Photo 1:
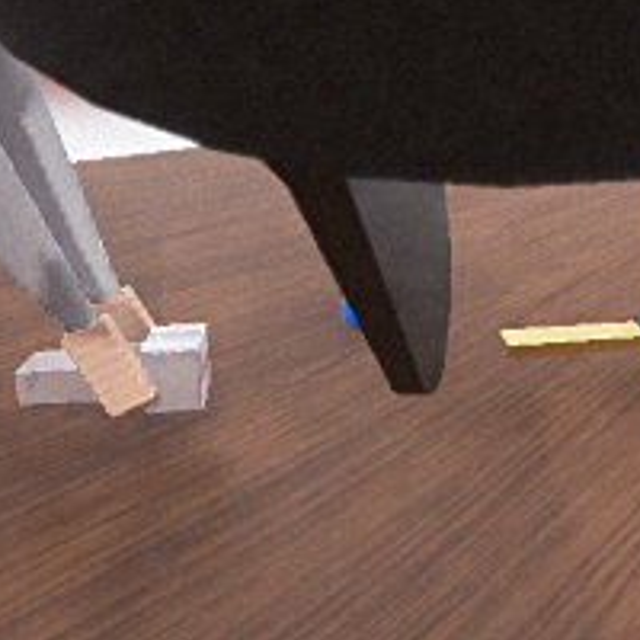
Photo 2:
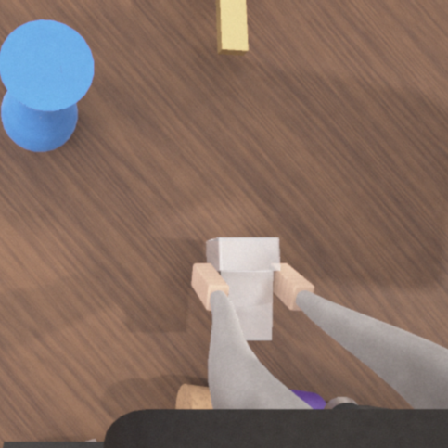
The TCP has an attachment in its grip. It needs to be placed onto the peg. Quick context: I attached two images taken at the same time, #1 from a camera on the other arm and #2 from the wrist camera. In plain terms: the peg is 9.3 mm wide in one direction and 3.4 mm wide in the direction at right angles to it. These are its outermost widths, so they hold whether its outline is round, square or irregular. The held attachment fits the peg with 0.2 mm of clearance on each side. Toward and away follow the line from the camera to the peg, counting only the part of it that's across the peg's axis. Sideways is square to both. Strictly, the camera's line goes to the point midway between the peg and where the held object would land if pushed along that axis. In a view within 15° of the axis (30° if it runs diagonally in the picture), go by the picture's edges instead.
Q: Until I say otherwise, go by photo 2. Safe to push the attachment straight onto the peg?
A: No. Roll the attachment 7 deg clockwise, as seen from its rear end. Then slide it straight on.
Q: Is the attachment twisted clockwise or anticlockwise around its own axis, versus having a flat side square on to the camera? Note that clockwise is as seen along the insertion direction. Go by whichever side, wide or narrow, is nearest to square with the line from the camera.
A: clockwise
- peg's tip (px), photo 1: [503, 344]
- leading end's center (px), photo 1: [204, 365]
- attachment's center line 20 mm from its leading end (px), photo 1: [96, 372]
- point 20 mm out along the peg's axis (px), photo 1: [418, 350]
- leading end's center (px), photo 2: [241, 239]
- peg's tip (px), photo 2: [232, 52]
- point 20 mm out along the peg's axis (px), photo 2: [235, 108]
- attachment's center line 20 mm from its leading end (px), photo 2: [243, 301]
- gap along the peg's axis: 64.5 mm
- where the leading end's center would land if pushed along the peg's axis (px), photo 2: [232, 52]
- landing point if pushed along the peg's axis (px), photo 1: [503, 344]
